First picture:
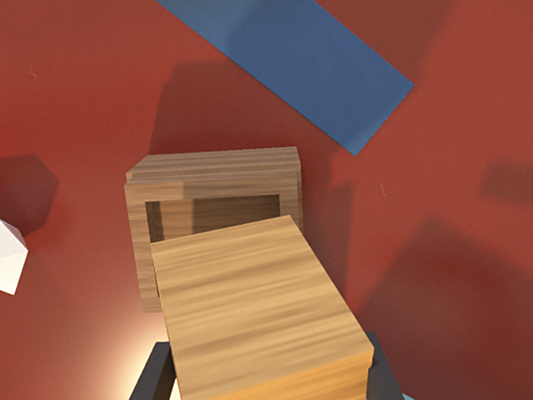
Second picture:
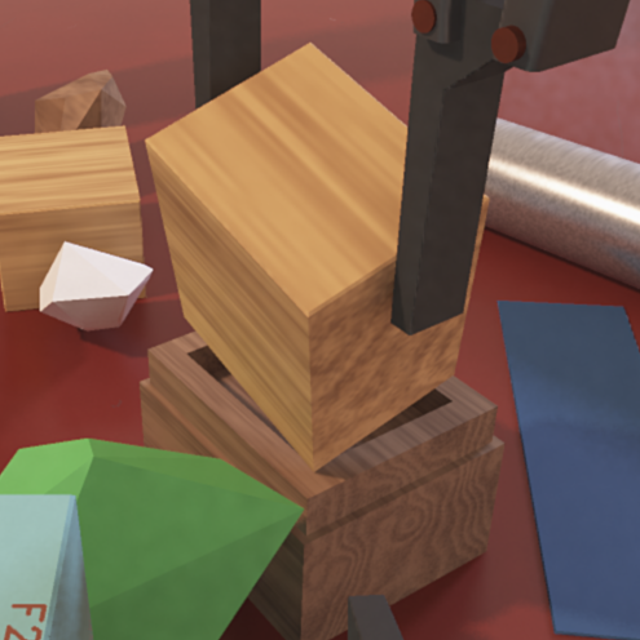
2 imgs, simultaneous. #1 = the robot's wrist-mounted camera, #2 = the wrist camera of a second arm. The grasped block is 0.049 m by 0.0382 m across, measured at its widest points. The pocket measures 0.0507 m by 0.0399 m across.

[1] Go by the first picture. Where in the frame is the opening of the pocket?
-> (216, 247)
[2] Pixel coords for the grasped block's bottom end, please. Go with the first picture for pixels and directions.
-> (225, 269)
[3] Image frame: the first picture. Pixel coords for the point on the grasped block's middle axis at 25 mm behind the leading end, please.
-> (244, 318)
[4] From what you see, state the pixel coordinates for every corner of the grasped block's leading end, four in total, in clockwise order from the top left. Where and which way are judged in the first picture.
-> (151, 243), (287, 215), (286, 291), (165, 321)
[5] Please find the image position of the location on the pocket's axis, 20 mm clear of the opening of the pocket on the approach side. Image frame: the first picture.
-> (210, 269)
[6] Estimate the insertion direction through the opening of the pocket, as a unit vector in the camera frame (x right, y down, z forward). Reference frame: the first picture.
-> [0.00, -0.29, 0.96]
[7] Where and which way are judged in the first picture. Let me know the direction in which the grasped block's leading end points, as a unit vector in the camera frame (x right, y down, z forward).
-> [-0.32, -0.53, 0.79]
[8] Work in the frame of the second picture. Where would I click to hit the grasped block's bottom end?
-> (314, 346)
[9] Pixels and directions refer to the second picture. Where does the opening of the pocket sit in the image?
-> (314, 376)
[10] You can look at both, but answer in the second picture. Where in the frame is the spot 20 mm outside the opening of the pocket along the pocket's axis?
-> (317, 305)
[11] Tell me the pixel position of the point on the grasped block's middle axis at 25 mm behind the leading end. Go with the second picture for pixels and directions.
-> (312, 285)
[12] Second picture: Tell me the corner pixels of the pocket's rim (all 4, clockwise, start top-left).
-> (186, 353), (314, 302), (453, 401), (313, 467)
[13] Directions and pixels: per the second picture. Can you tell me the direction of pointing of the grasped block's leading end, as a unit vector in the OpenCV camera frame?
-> [0.13, 0.53, 0.84]
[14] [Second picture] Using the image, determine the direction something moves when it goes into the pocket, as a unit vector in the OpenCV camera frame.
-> [0.04, 0.83, 0.55]
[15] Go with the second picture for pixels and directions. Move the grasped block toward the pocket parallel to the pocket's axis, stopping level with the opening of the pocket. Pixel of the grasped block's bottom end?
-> (312, 391)
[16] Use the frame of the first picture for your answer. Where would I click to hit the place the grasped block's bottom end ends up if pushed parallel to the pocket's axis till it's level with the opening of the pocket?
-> (228, 255)
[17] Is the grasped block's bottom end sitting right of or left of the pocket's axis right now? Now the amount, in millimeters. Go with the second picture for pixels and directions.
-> 0 mm
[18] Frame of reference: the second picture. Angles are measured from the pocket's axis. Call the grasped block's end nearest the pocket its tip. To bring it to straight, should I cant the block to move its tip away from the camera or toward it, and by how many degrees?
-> Tip toward the camera, 25°
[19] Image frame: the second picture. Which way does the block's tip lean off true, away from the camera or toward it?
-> Away
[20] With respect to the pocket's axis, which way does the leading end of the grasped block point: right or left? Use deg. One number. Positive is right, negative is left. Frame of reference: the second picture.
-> 2
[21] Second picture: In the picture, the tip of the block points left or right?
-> right
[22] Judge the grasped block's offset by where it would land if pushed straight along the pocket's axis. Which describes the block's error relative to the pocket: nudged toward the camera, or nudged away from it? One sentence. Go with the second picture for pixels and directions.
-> It's nudged toward the camera.
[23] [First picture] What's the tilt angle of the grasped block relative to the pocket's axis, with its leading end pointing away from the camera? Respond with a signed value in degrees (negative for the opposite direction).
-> -11
